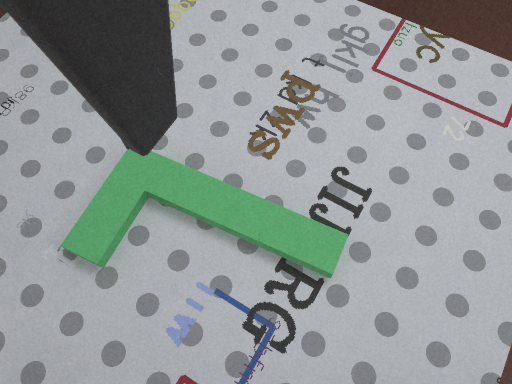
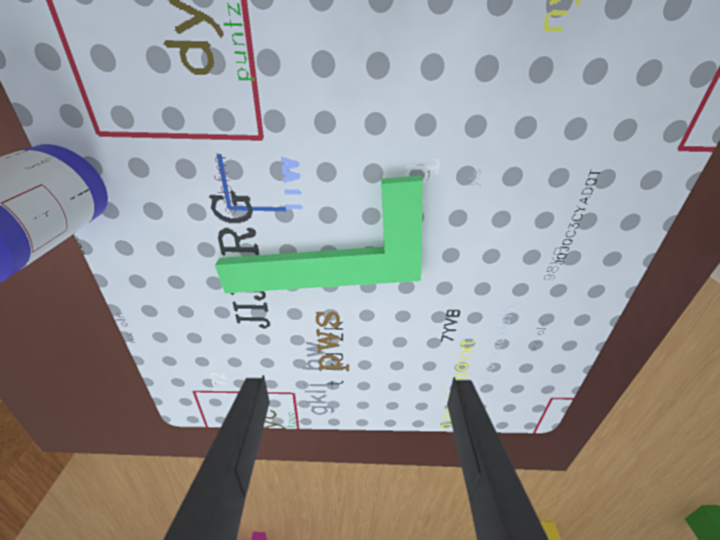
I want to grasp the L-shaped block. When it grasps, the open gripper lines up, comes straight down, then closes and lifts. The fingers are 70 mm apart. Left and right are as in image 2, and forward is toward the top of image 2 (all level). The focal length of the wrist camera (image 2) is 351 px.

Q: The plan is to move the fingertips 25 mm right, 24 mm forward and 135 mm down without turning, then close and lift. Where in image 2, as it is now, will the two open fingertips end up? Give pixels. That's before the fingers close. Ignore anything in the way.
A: (345, 197) and (450, 198)

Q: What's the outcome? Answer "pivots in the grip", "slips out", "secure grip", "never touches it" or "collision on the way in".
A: secure grip
